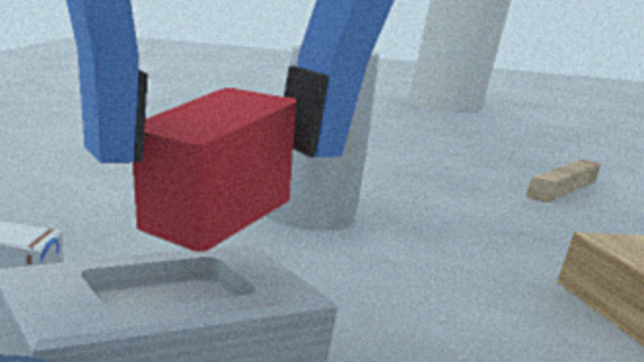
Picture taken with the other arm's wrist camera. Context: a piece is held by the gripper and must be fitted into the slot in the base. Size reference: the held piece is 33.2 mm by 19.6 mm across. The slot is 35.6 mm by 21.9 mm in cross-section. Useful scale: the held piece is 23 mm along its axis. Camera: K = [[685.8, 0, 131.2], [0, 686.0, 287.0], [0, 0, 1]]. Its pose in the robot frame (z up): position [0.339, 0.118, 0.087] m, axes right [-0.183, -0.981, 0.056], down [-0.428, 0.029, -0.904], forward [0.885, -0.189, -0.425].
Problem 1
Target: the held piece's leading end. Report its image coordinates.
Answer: (215, 212)

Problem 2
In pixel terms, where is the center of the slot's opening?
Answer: (167, 281)

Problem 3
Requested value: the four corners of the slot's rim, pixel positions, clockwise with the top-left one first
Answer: (76, 270), (215, 255), (261, 293), (109, 312)

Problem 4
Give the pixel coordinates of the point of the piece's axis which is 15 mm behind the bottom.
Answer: (214, 148)

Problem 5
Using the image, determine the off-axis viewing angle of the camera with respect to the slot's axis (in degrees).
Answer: 65.6

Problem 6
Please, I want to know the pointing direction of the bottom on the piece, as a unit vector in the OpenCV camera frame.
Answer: [0.07, 0.85, 0.52]

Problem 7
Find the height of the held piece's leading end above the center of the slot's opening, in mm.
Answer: 15

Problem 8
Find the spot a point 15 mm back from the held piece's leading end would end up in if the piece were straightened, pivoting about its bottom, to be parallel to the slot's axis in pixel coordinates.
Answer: (222, 146)

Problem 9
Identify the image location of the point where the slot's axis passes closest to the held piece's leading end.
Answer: (172, 219)

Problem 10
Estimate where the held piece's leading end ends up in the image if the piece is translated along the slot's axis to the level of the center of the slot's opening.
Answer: (208, 272)

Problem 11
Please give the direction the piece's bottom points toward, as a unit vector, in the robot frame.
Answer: [0.09, -0.14, -0.99]

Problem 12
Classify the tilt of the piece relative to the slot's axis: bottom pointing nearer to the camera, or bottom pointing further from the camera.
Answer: further

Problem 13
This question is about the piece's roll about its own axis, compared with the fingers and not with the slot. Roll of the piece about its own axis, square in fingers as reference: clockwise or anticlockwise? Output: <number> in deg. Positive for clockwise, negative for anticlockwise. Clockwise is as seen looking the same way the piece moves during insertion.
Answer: -28.5

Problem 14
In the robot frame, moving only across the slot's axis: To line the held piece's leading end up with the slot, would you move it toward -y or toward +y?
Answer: +y

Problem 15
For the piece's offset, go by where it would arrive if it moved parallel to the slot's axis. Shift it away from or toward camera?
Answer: Toward

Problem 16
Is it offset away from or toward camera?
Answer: Away

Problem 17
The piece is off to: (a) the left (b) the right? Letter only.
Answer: b

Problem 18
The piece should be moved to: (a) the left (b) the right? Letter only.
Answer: a

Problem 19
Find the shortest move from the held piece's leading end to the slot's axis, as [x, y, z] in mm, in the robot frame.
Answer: [-4.0, 10.7, 0.0]

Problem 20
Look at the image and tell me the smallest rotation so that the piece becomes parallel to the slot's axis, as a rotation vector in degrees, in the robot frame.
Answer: [8, 5, 0]

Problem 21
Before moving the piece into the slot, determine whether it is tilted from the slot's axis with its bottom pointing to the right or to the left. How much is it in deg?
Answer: 6.2 degrees right

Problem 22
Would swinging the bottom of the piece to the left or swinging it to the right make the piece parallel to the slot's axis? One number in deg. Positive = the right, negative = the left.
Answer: -6.2

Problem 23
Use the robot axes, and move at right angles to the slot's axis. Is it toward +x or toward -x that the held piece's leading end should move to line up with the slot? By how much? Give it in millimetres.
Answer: 4 mm -x

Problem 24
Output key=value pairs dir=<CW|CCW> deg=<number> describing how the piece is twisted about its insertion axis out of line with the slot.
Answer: dir=CCW deg=24.2
